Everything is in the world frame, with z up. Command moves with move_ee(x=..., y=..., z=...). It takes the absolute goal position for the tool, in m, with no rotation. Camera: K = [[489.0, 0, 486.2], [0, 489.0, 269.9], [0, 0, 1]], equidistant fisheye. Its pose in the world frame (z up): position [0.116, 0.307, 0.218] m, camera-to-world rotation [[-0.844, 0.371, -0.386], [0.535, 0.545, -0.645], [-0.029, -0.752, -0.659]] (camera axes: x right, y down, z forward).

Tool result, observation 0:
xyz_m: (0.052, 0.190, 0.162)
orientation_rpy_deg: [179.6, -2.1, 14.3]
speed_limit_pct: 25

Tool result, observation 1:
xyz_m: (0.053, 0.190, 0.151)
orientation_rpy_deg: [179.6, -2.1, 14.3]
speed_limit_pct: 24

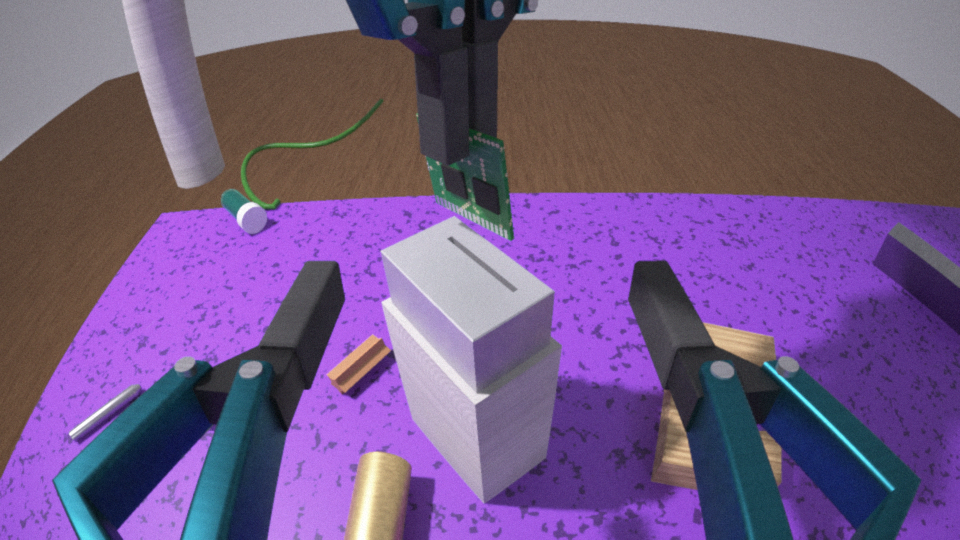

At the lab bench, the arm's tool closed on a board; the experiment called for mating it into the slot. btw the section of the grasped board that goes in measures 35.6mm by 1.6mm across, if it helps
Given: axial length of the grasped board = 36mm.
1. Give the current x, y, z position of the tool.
(0.053, 0.190, 0.151)
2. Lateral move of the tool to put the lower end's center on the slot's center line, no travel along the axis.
move_ee(x=0.057, y=0.200, z=0.151)
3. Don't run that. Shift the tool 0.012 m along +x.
move_ee(x=0.065, y=0.190, z=0.151)
